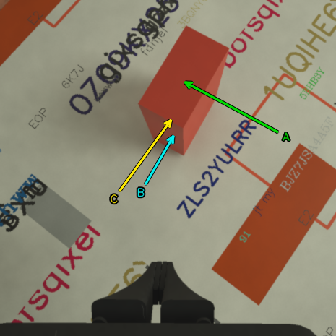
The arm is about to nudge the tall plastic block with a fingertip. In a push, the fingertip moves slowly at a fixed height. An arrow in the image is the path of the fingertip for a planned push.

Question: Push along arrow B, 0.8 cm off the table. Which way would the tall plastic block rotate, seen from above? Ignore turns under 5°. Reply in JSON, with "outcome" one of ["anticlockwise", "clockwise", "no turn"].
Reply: {"outcome": "no turn"}
